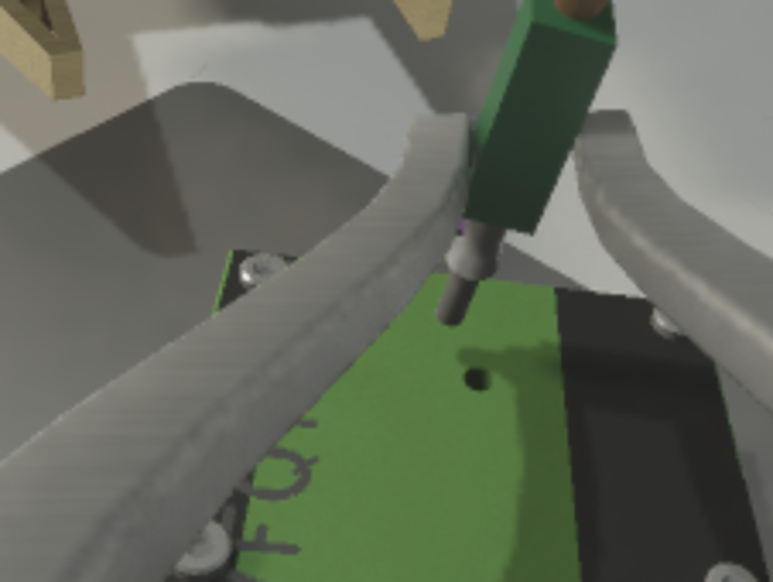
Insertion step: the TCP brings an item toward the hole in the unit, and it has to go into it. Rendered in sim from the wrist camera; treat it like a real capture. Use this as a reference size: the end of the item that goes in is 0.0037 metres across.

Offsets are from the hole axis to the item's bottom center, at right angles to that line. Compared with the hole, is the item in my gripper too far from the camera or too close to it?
It's too far from the camera.

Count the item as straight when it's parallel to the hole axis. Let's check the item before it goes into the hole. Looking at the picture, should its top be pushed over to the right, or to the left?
Left

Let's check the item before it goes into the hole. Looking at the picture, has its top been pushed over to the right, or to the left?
Right

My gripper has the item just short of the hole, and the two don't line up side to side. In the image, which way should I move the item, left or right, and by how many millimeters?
Right, 5.5 mm
